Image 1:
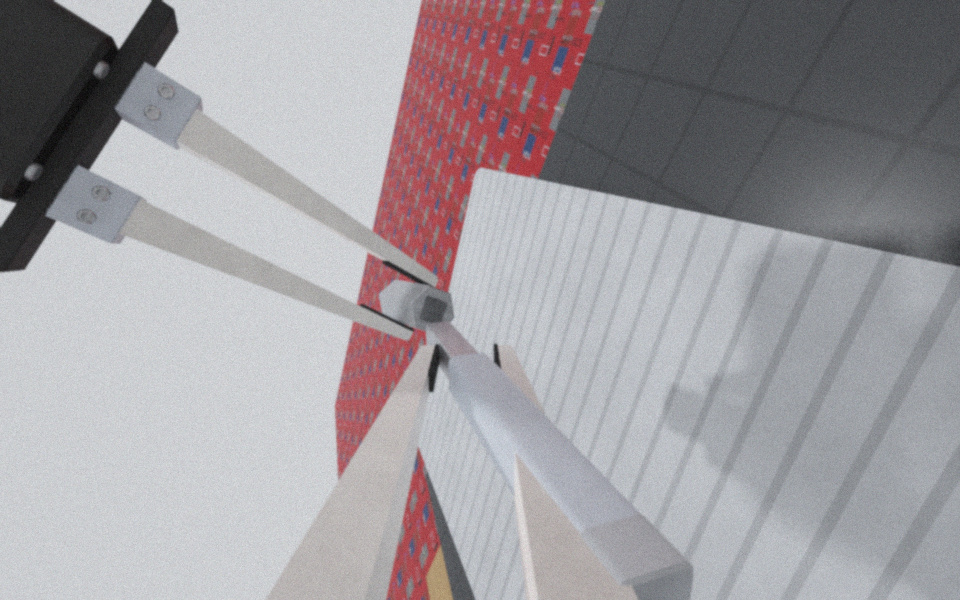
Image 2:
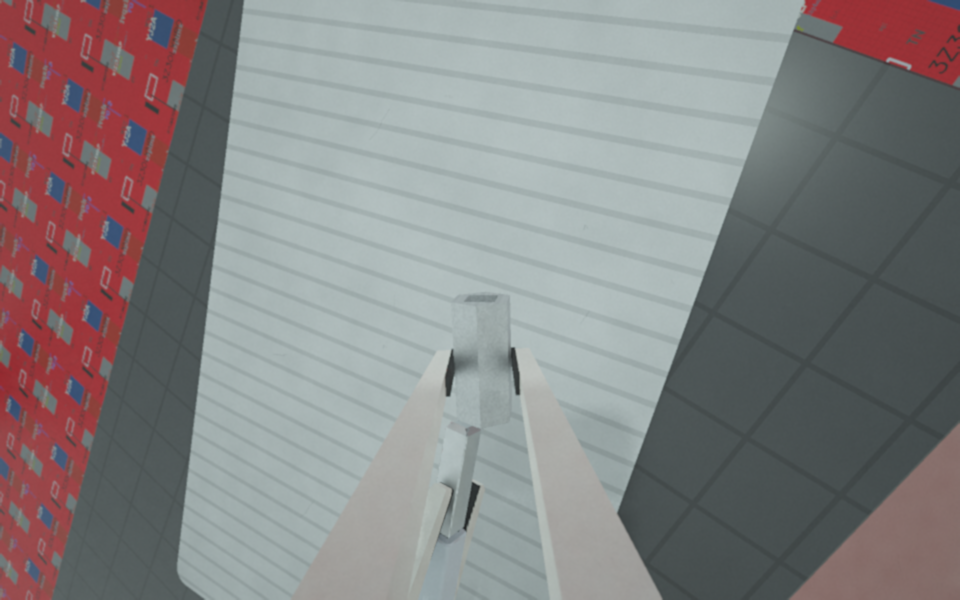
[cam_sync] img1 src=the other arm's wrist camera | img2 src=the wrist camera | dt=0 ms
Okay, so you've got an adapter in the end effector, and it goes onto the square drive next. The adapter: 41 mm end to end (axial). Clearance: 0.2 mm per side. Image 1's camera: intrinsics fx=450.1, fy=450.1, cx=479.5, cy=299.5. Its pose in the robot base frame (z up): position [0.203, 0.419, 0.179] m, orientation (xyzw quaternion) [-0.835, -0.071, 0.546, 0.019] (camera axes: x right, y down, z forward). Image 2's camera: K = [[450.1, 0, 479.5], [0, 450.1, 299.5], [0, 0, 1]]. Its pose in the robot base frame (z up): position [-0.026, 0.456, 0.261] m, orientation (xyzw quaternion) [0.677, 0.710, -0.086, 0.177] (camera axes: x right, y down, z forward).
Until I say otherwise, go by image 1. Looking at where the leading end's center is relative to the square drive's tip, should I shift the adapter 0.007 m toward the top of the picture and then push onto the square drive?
Not yet. That move goes the wrong way. Swing the adapter's back end 12° to the right and 7° toward the top of the picture, pivoting on its leading end. Twist it 25° clockwise, as seen from its back end. Shift the adapter 0.007 m toward the bottom of the picture. Then push it straight on.
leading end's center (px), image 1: (433, 310)
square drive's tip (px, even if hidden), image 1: (437, 332)
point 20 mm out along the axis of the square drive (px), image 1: (426, 318)
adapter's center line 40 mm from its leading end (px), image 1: (399, 300)
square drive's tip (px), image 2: (464, 423)
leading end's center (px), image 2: (485, 414)
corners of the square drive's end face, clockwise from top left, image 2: (449, 421), (462, 416), (479, 424), (467, 430)
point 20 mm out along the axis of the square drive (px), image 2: (474, 368)
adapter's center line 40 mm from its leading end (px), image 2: (481, 300)
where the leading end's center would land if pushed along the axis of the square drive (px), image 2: (482, 430)
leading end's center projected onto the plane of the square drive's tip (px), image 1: (437, 314)
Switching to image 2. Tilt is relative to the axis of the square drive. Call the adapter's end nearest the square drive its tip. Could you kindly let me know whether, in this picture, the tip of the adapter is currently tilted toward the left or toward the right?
The tip is tilted toward the right.
